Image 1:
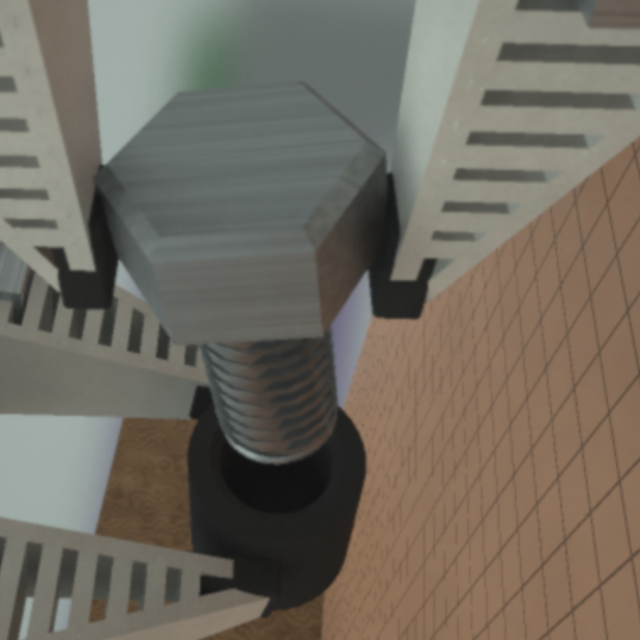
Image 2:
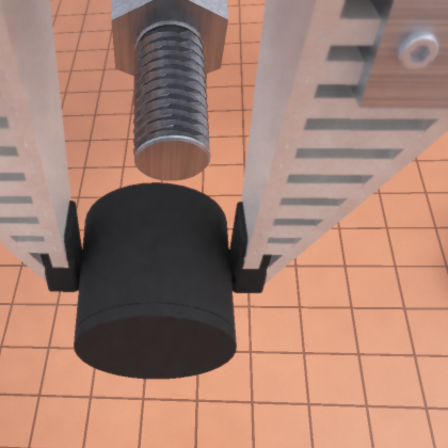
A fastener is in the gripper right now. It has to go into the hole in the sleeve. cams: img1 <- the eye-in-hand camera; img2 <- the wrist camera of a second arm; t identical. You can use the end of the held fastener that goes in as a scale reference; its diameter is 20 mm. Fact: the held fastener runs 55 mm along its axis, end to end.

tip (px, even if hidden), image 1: [278, 414]
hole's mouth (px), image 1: [276, 455]
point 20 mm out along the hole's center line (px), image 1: [282, 393]
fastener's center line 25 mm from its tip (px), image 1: [262, 315]
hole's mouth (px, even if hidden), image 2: [155, 228]
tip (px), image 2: [172, 162]
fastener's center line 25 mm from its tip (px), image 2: [170, 84]
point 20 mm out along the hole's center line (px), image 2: [156, 163]
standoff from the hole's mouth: 20 mm
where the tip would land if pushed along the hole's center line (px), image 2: [172, 226]
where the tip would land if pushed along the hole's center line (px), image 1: [273, 475]
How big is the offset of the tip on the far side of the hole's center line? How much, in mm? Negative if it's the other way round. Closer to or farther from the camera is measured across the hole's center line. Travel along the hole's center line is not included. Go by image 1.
-4
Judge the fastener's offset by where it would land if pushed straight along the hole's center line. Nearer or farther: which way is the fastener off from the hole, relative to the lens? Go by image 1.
Nearer
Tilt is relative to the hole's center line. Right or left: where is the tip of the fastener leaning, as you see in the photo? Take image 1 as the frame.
right
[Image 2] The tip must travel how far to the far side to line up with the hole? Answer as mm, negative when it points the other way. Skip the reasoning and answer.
1
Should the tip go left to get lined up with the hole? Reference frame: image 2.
yes
